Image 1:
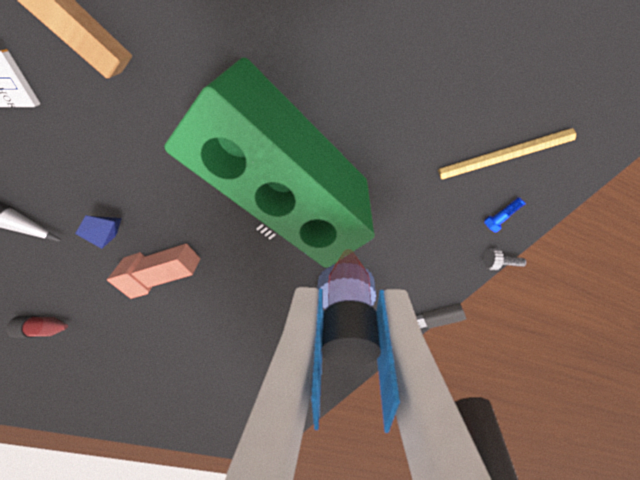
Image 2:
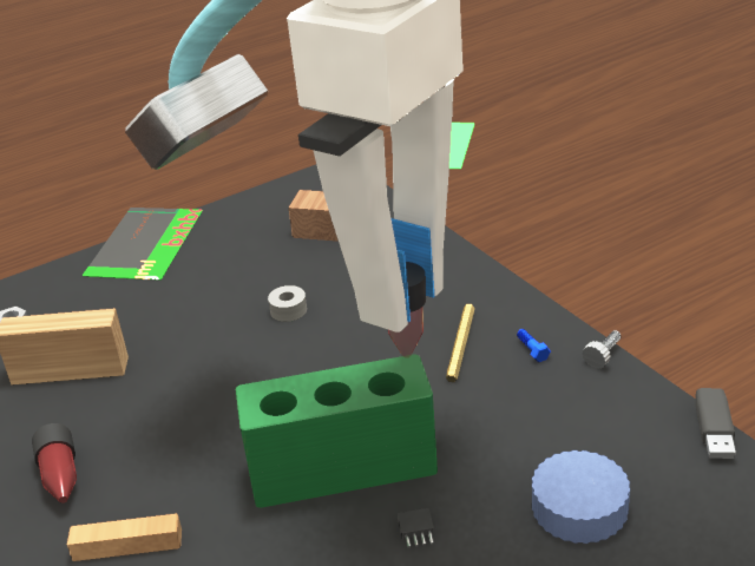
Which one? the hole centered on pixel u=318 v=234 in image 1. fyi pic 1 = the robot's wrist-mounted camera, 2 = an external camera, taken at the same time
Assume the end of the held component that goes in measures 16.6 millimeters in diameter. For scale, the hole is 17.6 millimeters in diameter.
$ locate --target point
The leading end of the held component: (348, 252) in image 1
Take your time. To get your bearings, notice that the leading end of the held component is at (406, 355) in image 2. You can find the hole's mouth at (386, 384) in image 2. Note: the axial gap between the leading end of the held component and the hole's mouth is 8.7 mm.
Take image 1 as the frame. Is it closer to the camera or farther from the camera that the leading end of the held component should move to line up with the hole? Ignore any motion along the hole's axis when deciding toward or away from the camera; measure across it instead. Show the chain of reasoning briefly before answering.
Image 1: tip at (348, 252), hole at (318, 234)
Image 2: tip at (406, 355), hole at (386, 384)
Let g be the gap along the axis, d the offset away from image 1's camera, and s the offset to the right in image 1
s ≈ 14.0 mm
In image 1 it looks 7.0 mm out along the axis: 0.64 g + 0.76 d - 0.06 s = 7.0
In image 2 it looks 12.7 mm out along the axis: 0.77 g - 0.39 d + 0.51 s = 12.7
Solving: g = 8.7 mm, d = 3.0 mm
So: Closer
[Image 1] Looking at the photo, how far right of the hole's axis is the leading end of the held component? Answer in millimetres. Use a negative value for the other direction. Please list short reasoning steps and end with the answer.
Tip at (348, 252), hole at (318, 234)
Gap along the axis ≈ 8.7 mm
Pushed straight in, it lands at (347, 239)
Its miss has a component of 29.9 px right
Scale that way ≈ 2.14 px/mm
Offset = 29.9 / 2.14 = 14.0 mm
So: 14.0
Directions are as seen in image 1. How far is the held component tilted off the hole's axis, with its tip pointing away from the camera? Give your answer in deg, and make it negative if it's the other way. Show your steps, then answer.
Tip at (348, 252)
30 mm back along its center line: (349, 309)
If it were straight, that would be at (350, 307)
The difference has a component of 1.8 px farther from the camera
At about 1.62 px/mm, that's 1.8 / 1.62 = 1.1 mm
Its rear end leans asin(1.1 / 30) = 2° that way, so its tip points closer to the camera
So: -2
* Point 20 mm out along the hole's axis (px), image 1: (315, 265)
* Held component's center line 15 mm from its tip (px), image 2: (405, 330)
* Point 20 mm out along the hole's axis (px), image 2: (383, 350)
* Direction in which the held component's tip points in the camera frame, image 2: [0.05, 0.81, 0.58]
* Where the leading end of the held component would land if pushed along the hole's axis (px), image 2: (407, 369)
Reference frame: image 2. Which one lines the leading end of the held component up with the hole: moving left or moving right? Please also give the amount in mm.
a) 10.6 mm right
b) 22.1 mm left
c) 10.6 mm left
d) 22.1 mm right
c
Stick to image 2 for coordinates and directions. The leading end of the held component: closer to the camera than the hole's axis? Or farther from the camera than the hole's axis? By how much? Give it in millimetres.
Farther, 9.5 mm
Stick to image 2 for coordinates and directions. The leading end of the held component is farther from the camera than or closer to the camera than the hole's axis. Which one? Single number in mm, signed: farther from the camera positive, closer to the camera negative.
9.5
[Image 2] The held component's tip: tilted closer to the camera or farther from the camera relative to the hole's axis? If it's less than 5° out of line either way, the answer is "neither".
neither
